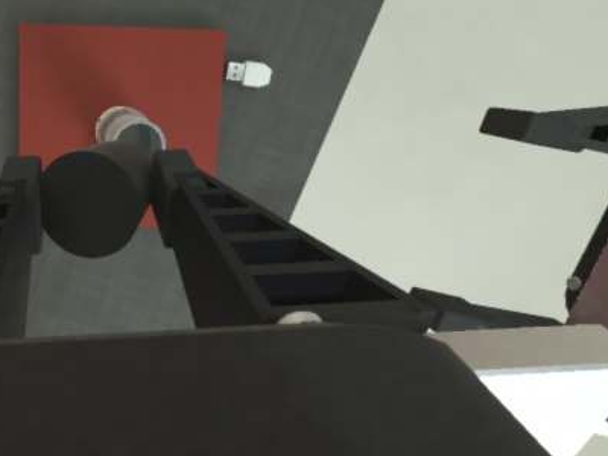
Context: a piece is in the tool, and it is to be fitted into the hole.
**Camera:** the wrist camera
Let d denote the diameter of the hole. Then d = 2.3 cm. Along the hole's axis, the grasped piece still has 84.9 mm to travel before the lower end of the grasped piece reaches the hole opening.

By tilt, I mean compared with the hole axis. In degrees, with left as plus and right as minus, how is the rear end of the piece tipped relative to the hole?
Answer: +21°
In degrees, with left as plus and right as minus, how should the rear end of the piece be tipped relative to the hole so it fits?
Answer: -21°
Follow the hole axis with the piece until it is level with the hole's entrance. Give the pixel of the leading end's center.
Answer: (104, 141)
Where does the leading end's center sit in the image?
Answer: (124, 173)
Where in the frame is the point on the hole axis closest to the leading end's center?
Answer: (181, 182)
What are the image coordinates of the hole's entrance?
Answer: (138, 146)
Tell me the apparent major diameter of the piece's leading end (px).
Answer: 70
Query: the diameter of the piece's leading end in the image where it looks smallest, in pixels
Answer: 65
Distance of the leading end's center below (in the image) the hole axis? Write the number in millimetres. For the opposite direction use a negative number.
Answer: -2.9
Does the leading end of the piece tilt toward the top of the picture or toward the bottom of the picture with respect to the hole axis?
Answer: up
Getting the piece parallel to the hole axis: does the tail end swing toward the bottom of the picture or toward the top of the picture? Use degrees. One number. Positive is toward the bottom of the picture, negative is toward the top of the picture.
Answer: -2
